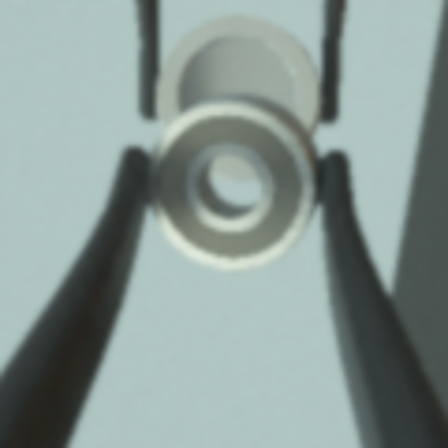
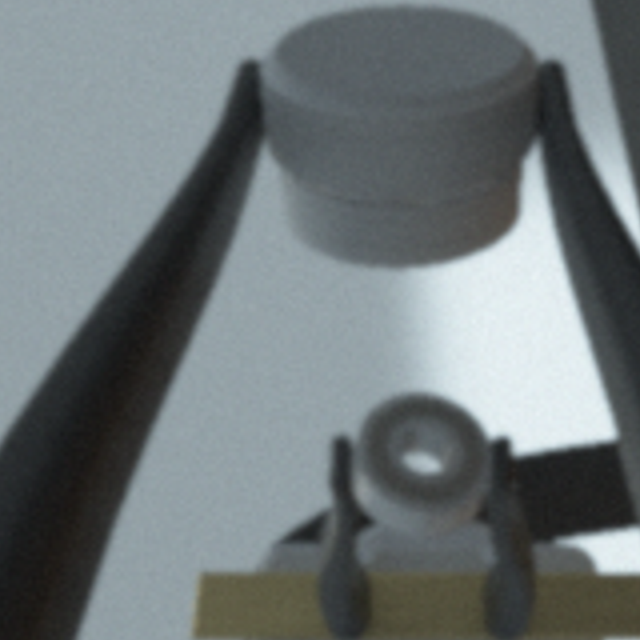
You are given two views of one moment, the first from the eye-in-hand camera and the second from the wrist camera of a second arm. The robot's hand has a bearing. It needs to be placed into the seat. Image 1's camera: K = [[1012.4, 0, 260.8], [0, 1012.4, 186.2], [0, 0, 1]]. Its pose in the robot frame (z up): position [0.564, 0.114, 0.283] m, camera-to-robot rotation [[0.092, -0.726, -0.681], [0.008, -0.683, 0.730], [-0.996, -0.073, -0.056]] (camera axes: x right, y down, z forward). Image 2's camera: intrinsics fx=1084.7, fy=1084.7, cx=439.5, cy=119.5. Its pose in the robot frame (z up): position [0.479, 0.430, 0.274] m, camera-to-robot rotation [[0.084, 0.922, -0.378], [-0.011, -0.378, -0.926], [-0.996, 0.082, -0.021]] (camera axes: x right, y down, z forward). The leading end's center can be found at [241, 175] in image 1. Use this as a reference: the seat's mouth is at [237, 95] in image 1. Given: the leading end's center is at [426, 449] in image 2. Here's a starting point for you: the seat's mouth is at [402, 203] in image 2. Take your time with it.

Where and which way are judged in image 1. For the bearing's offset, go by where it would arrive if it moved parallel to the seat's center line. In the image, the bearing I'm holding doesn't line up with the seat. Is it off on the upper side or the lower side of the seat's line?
lower
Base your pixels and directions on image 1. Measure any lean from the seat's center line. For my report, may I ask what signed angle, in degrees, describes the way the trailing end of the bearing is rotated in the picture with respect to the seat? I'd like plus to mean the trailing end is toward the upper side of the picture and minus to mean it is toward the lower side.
-13°
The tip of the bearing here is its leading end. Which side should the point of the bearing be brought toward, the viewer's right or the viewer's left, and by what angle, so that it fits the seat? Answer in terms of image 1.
The viewer's left, 11°
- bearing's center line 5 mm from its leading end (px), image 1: [233, 182]
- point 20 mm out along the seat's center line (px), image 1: [234, 87]
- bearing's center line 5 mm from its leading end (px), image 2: [421, 465]
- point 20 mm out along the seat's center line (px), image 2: [404, 319]
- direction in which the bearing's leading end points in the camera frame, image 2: [0.18, -0.77, -0.61]
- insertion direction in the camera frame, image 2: [0.00, -0.90, -0.43]
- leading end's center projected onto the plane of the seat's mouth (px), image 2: [424, 150]
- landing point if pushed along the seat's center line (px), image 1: [249, 174]
